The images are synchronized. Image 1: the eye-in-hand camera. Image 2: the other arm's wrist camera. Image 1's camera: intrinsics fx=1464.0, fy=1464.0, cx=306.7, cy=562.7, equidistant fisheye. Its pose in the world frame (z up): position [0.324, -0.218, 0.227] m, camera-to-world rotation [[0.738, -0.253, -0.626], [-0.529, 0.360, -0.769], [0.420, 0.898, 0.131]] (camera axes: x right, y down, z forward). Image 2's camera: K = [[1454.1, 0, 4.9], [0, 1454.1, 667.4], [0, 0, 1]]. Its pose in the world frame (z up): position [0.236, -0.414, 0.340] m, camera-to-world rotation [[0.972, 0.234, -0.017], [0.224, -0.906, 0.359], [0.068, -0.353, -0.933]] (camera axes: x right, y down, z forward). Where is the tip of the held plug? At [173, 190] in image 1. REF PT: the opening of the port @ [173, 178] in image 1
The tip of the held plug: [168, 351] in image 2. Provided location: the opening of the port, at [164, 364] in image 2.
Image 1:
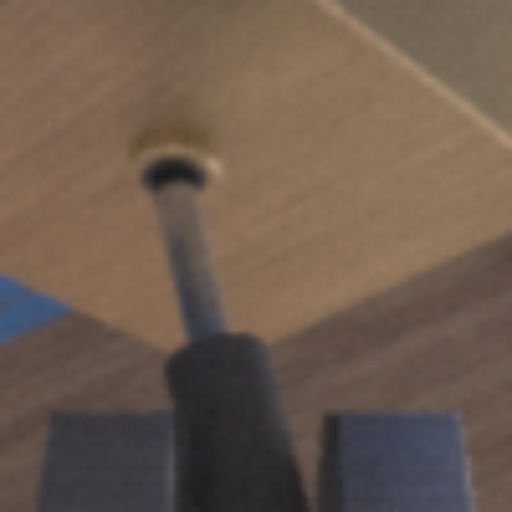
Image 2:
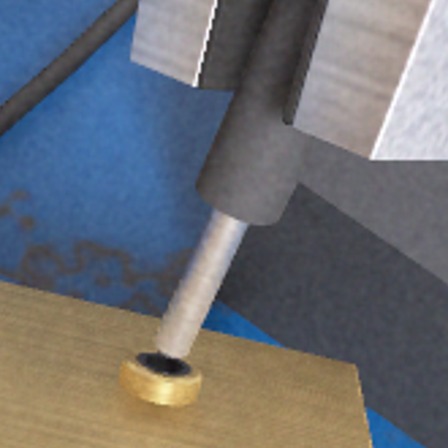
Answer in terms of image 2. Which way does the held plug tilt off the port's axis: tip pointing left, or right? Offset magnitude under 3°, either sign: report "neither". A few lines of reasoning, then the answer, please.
Tip at [168, 351]
30 mm back along its center line: [290, 84]
If it were straight, that would be at [246, 56]
The difference has a component of 49.0 px right
At about 10.59 px/mm, that's 49.0 / 10.59 = 4.6 mm
Its back end leans asin(4.6 / 30) = 9° that way, so its tip points left
So: left
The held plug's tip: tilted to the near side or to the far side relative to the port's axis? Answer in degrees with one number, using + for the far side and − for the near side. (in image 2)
10
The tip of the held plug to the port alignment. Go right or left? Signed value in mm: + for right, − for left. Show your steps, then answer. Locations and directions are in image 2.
Tip at [168, 351], port at [164, 364]
Gap along the axis ≈ 1.5 mm
Pushed straight in, it lands at [165, 364]
Its miss has a component of 1.1 px right
Scale that way ≈ 9.32 px/mm
Offset = 1.1 / 9.32 = 0.1 mm
So: -0.1
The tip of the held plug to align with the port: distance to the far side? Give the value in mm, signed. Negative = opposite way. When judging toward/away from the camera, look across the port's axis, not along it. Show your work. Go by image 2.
Image 2: tip at [168, 351], port at [164, 364]
Image 1: tip at [173, 190], port at [173, 178]
Let g be the gap along the axis, d the offset away from image 2's camera, and s the offset to the right in image 2
s ≈ 0.1 mm
In image 2 it looks 1.4 mm out along the axis: 0.95 g + 0.32 d = 1.4
In image 1 it looks 0.0 mm across the axis (right is positive): -0.72 d + 0.7 s = 0.0
Solving: g = 1.4 mm, d = 0.1 mm
So: -0.1
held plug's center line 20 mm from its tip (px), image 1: [220, 379]
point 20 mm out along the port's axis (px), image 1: [166, 368]
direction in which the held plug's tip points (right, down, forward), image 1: [-0.24, -0.92, 0.32]
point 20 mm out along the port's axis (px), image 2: [213, 176]
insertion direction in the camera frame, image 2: [-0.19, 0.83, 0.53]
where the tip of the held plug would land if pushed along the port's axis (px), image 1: [173, 177]
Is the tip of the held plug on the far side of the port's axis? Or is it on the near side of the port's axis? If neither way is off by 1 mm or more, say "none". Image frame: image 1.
none
